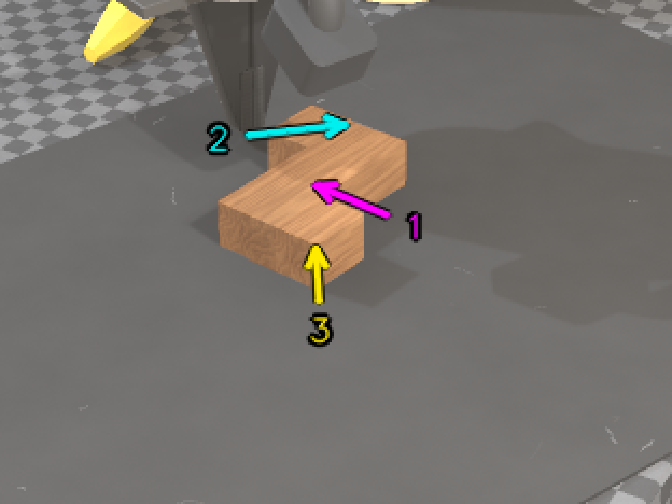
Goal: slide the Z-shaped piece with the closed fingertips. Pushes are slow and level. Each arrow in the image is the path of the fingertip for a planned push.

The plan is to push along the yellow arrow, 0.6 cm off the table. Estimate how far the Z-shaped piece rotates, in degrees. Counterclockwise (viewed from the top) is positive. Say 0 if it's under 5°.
0
